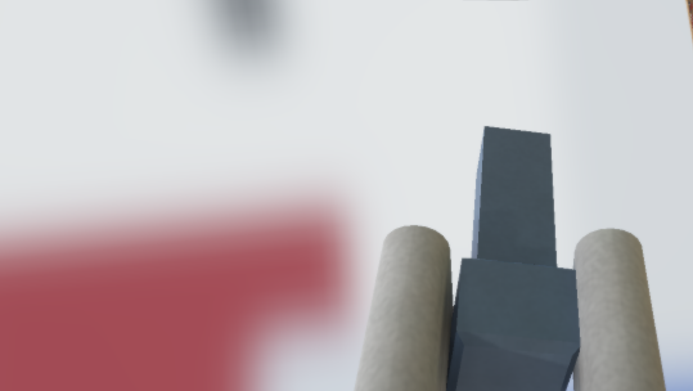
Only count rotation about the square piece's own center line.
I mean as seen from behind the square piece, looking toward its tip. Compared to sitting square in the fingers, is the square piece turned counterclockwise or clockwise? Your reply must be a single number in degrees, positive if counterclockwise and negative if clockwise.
-8

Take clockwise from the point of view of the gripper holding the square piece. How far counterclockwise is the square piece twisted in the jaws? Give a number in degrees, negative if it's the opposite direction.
-8

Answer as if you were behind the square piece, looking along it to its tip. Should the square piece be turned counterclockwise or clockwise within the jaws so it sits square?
counterclockwise
